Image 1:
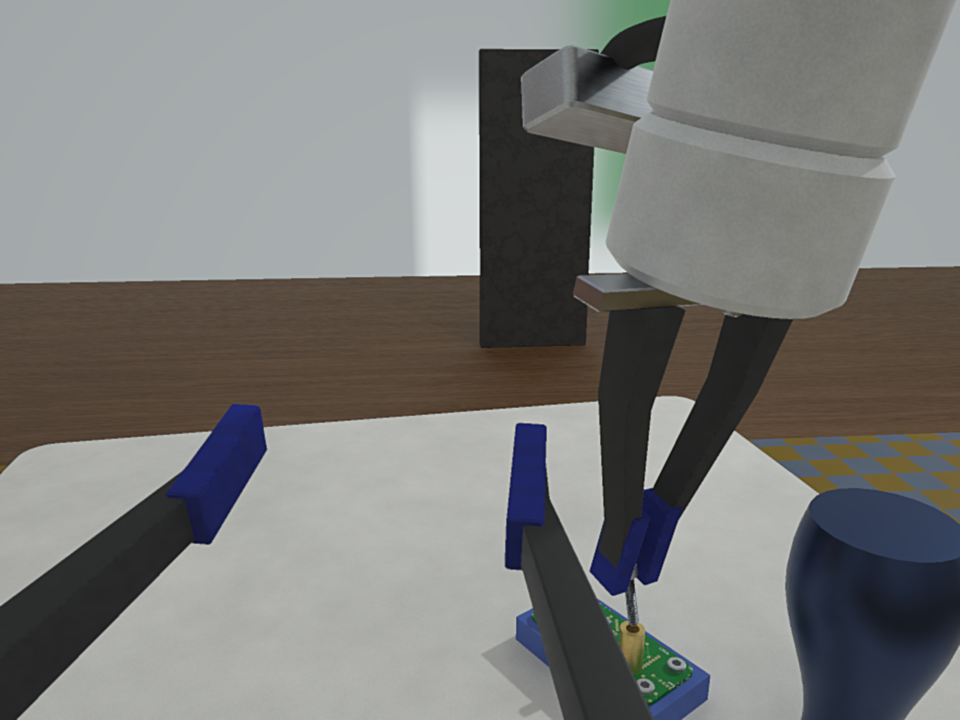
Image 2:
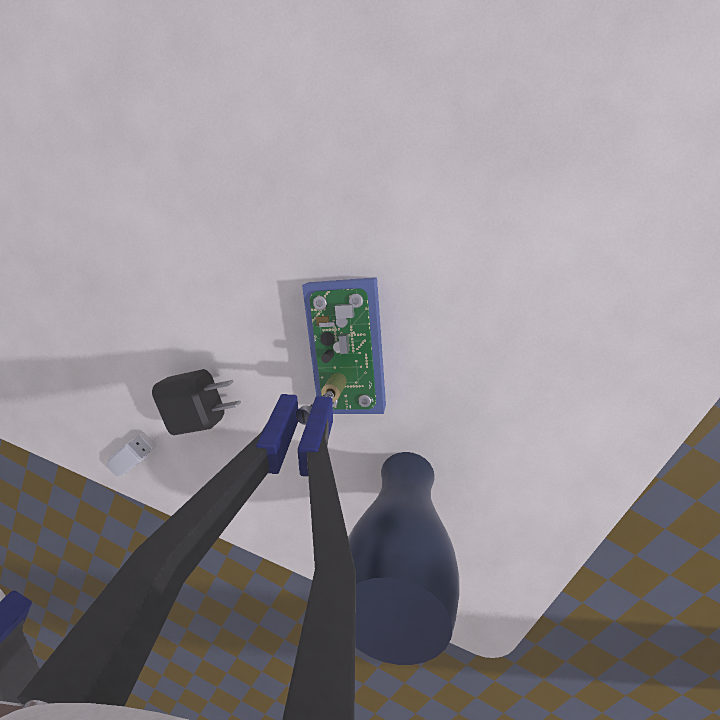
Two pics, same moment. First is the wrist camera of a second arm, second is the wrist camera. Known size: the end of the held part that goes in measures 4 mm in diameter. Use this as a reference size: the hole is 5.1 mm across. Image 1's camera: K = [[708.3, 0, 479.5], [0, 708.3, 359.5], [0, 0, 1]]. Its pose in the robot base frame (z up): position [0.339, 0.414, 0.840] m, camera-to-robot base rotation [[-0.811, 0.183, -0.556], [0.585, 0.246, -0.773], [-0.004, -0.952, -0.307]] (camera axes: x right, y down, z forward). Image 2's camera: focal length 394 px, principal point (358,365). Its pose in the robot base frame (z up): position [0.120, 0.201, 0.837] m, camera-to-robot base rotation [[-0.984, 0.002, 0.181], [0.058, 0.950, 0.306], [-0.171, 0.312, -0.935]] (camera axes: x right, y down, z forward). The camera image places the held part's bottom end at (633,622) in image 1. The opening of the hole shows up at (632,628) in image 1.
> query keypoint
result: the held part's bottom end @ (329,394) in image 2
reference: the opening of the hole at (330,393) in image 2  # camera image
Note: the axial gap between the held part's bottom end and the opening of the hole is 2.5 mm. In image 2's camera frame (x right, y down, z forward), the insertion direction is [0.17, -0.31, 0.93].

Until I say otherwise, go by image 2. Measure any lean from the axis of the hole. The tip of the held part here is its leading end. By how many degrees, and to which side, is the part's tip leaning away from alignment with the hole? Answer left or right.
11 degrees, right
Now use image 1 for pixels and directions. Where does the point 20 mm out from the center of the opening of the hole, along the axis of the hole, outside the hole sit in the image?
(636,581)
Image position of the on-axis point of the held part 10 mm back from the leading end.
(631,600)
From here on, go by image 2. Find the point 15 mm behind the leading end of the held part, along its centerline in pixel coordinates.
(315,406)
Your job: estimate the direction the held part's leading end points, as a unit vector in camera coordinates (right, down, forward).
[0.35, -0.28, 0.89]
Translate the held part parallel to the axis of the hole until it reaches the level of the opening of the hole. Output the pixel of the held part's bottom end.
(331,392)
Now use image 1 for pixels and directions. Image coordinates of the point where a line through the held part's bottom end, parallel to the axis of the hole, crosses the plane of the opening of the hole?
(633,627)
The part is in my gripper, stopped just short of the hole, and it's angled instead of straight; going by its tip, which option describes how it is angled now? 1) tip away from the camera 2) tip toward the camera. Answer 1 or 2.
1
